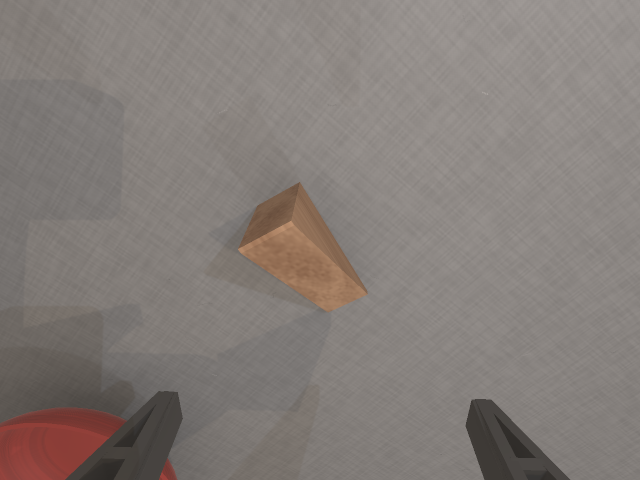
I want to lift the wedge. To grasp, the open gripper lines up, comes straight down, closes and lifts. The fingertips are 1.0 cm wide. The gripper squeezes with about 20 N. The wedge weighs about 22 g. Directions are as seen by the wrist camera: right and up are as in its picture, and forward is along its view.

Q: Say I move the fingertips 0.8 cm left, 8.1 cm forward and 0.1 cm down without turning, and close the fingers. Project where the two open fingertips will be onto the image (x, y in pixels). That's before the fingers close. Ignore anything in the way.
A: [221, 339] and [390, 343]

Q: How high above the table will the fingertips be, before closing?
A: 1.9 cm

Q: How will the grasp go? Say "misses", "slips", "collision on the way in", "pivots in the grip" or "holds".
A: misses

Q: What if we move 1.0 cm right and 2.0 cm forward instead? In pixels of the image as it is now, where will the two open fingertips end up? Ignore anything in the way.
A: [229, 380] and [475, 386]

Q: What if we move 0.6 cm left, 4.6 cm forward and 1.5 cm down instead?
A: [203, 397] and [409, 402]
